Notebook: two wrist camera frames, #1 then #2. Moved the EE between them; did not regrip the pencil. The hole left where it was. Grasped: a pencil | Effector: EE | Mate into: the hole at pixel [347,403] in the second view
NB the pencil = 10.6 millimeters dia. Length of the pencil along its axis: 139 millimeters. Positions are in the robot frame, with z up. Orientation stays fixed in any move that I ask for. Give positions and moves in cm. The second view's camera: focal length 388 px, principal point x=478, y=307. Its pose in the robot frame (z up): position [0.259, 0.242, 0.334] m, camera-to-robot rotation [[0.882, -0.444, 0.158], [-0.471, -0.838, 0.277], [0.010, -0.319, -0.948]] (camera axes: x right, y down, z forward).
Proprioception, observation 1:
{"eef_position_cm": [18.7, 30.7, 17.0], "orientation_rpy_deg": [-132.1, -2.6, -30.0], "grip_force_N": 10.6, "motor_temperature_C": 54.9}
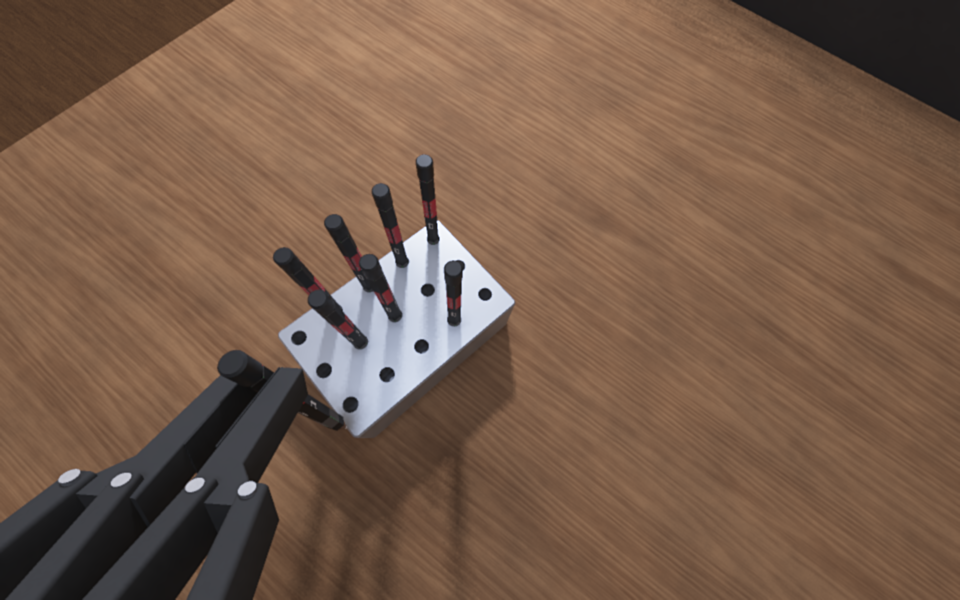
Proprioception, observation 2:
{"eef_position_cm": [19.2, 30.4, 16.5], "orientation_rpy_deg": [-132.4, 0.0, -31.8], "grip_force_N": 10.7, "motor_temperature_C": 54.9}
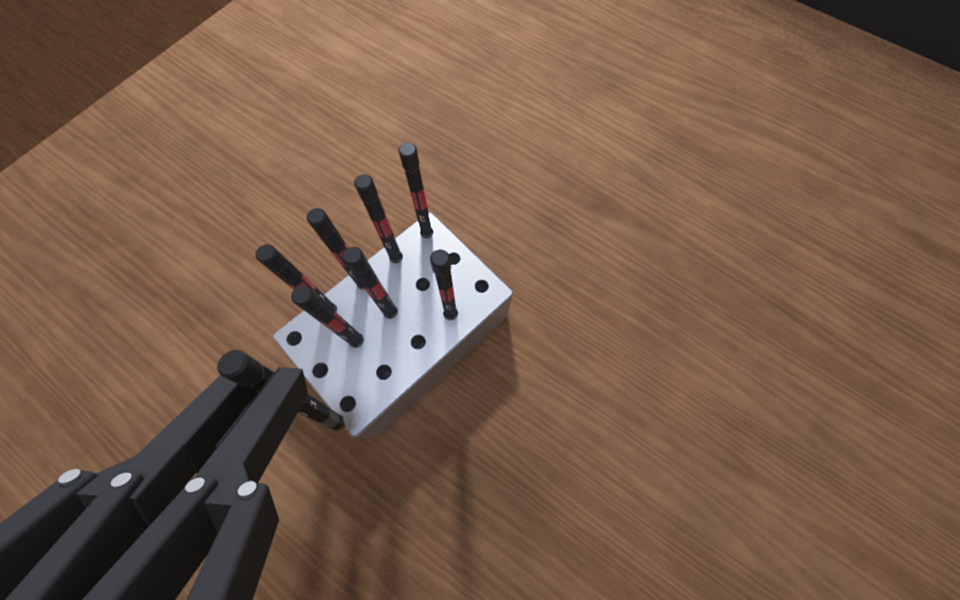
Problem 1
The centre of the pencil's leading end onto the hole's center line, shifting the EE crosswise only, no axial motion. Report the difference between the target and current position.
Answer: [0.7, 1.4, 0.0]

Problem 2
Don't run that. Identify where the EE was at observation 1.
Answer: [18.7, 30.7, 17.0]
